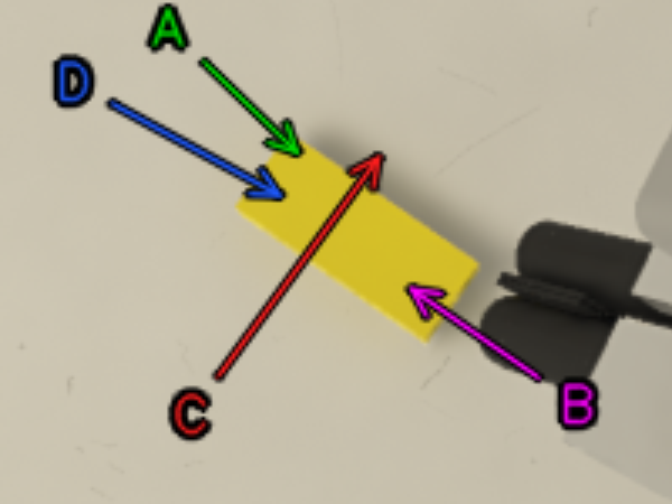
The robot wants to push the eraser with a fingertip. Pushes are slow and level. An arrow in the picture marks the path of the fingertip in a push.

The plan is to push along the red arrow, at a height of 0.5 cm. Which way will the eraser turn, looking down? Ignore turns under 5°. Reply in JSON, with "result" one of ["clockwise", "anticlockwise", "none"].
{"result": "clockwise"}
